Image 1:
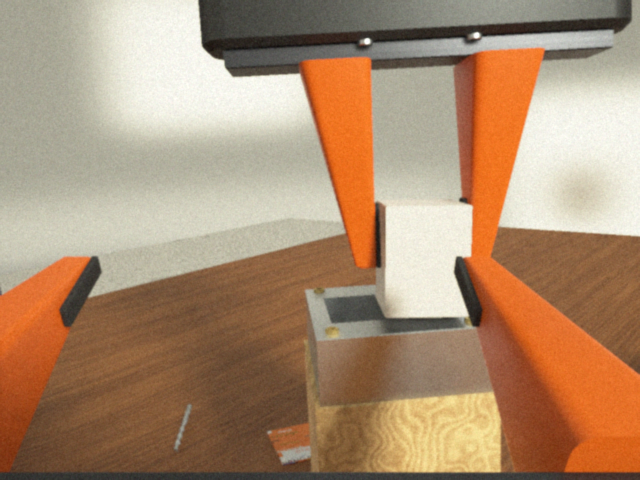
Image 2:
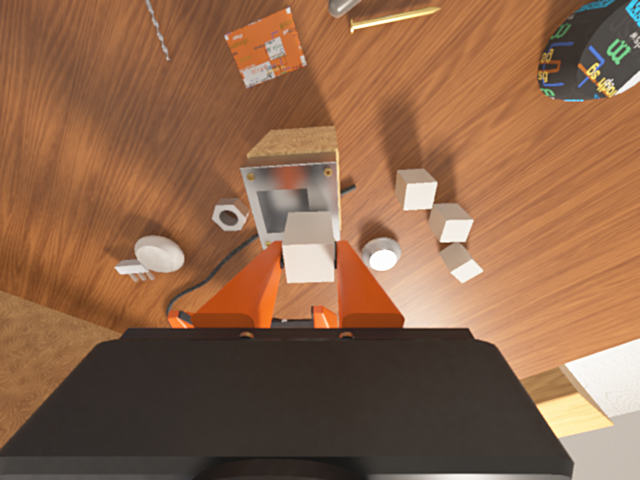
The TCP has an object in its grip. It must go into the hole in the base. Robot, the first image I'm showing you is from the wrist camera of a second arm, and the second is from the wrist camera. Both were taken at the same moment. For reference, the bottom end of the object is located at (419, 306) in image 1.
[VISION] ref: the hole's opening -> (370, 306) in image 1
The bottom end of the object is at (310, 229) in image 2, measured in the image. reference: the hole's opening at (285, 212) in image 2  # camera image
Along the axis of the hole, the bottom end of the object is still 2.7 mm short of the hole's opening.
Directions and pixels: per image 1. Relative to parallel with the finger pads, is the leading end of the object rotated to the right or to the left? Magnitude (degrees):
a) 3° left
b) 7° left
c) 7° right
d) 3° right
a

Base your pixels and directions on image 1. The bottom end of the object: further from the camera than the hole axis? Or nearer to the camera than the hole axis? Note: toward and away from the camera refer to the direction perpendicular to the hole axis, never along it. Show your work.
Image 1: leading end at (419, 306), hole at (370, 306)
Image 2: leading end at (310, 229), hole at (285, 212)
Let g be the gap along the axis, d the offset away from image 1's camera, and s the offset to the right in image 1
s ≈ 17.6 mm
In image 1 it looks -0.5 mm out along the axis: 0.96 g + 0.29 d - 0.01 s = -0.5
In image 2 it looks 6.4 mm out along the axis: 0.51 g - 0.84 d - 0.18 s = 6.4
Solving: g = 2.6 mm, d = -9.8 mm
=> nearer

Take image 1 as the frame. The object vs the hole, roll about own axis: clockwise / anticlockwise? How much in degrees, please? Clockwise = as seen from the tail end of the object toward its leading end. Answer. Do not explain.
4° clockwise

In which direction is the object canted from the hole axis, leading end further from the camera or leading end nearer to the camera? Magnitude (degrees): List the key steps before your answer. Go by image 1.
If it were straight, the object would be seen about 73° from end-on
It's seen about 75° from end-on
Its tail end leans 75 - 73 = 2° further from the camera, so its leading end points nearer to the camera
=> 2° nearer

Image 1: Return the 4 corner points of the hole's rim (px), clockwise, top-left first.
(323, 298), (402, 292), (423, 316), (331, 323)

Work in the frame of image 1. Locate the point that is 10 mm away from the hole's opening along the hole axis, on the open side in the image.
(369, 280)

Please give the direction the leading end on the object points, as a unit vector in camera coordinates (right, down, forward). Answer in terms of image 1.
[0.01, 0.99, 0.15]

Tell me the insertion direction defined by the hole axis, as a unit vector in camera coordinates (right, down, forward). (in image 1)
[0.05, 0.98, 0.18]

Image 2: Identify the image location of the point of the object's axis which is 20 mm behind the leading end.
(310, 246)

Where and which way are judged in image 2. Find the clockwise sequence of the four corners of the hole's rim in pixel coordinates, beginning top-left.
(256, 191), (307, 188), (312, 231), (266, 233)

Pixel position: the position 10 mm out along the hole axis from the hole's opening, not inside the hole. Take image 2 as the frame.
(283, 220)

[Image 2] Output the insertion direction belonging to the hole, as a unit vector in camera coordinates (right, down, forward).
[0.00, -0.57, 0.82]

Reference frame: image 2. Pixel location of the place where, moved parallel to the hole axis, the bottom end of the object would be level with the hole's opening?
(310, 227)

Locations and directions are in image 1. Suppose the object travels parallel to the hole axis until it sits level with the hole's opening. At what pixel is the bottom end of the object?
(419, 314)

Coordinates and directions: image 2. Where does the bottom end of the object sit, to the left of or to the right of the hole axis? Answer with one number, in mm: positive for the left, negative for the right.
-18.4

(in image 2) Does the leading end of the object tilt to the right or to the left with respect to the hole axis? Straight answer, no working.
left

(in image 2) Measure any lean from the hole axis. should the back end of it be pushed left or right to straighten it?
left
